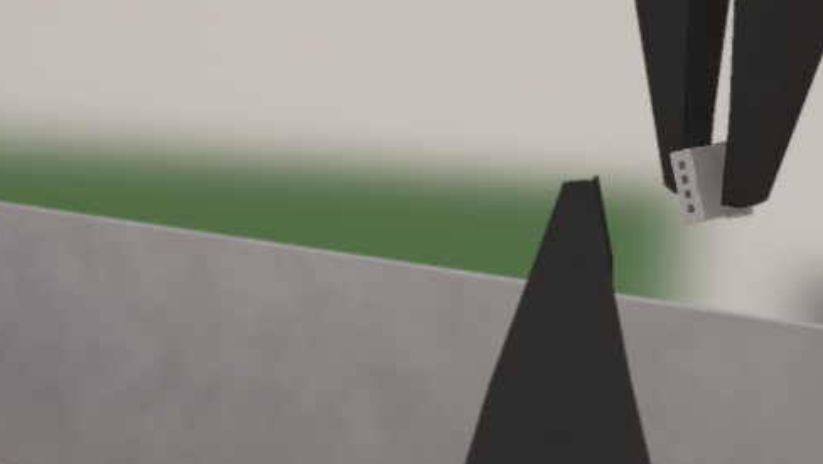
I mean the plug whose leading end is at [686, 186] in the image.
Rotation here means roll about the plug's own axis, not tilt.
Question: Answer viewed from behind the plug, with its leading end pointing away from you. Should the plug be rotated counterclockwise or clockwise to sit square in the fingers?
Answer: counterclockwise
